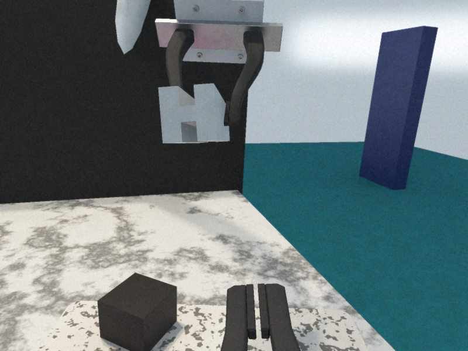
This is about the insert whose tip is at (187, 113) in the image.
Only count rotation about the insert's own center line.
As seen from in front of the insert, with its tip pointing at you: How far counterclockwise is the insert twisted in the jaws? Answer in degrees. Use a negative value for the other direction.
7
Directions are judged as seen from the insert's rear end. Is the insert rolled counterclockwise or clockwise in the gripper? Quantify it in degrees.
7 degrees clockwise
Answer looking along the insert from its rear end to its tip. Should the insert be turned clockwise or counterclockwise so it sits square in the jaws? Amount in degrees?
7 degrees counterclockwise
